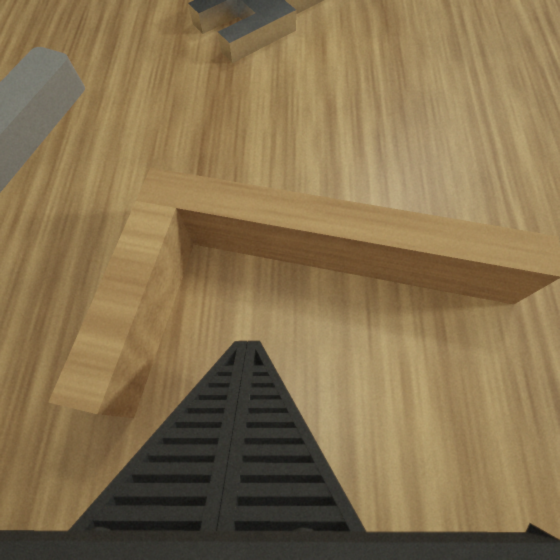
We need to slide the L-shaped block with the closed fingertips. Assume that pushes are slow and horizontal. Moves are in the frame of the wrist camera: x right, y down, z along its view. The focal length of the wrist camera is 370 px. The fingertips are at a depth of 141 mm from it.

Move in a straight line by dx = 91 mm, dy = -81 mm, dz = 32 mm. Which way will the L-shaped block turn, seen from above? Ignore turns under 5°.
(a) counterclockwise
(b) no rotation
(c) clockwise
a

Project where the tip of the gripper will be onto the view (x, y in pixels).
(448, 171)
